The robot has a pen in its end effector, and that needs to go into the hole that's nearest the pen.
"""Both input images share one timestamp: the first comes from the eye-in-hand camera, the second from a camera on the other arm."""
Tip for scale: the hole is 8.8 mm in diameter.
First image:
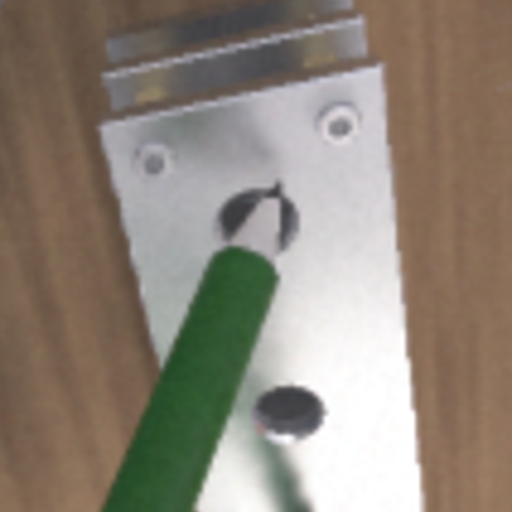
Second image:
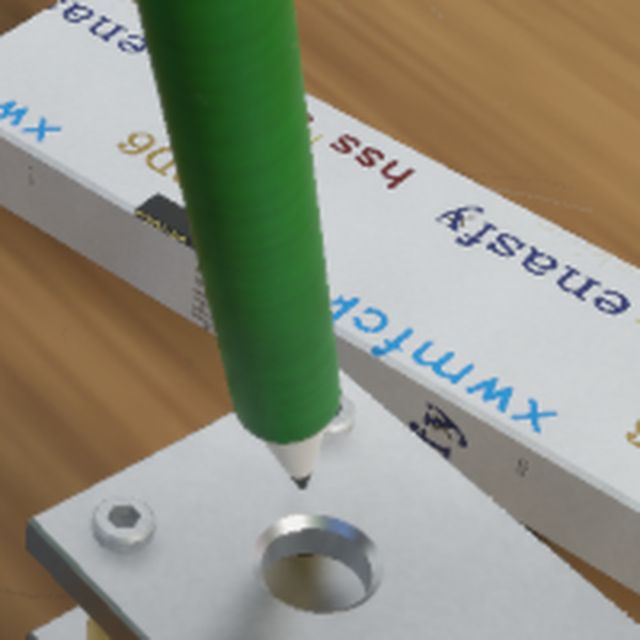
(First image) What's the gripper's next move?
Swing the pen's tail end 21° right and 8° towards the camera, pivoting on its leading end. Move the pen 3 mm left and 6 mm away from the camera. Then slide it straight in.
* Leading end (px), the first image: (279, 183)
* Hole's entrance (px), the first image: (256, 225)
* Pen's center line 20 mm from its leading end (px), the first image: (232, 300)
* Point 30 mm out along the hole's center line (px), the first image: (279, 377)
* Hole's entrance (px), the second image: (317, 563)
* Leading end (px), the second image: (302, 485)
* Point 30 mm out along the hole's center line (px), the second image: (372, 268)
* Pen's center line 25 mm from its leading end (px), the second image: (275, 333)
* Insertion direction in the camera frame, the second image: [-0.02, 0.64, 0.77]
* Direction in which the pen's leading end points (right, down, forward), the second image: [0.19, 0.36, 0.91]
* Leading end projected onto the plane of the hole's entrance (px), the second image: (300, 498)
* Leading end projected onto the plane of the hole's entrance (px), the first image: (278, 177)
